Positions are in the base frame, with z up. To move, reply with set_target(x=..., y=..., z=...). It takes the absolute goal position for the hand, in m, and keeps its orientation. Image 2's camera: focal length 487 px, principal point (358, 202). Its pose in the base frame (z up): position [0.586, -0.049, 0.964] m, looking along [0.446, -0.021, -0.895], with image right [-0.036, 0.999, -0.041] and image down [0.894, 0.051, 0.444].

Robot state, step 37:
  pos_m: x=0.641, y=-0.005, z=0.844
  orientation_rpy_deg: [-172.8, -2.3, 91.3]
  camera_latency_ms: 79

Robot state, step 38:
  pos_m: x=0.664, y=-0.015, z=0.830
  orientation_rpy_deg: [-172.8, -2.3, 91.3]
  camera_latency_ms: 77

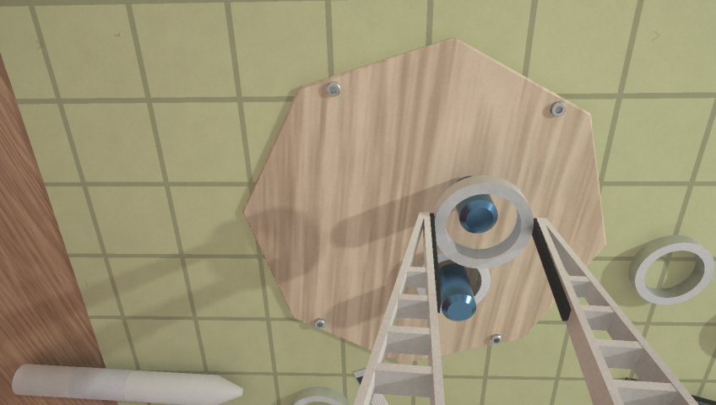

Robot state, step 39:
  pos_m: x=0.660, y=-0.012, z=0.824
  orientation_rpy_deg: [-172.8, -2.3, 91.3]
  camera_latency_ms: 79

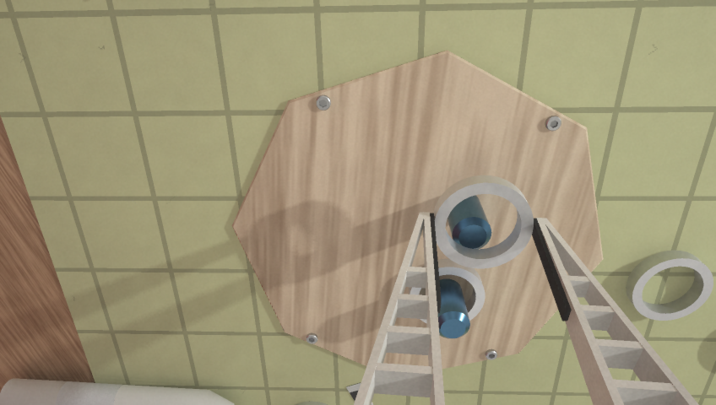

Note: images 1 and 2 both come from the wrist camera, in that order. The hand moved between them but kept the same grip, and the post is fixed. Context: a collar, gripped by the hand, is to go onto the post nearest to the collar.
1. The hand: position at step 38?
x=0.664, y=-0.015, z=0.830
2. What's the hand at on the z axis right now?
0.824
